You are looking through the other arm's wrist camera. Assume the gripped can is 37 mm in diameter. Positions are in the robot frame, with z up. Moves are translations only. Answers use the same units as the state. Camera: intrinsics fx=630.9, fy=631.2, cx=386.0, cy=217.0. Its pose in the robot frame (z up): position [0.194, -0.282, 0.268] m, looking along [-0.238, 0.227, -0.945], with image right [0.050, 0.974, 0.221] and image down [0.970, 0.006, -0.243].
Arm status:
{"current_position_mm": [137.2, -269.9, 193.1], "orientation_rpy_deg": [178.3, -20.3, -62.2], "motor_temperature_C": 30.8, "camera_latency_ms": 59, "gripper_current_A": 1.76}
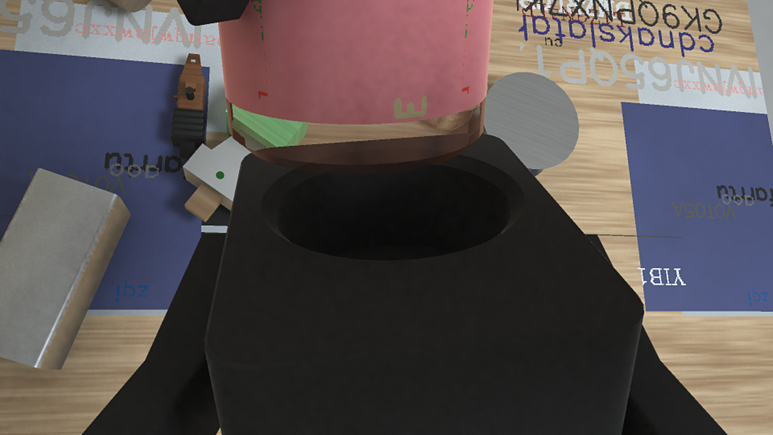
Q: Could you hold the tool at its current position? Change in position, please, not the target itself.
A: [0.0, 0.0, 0.0]
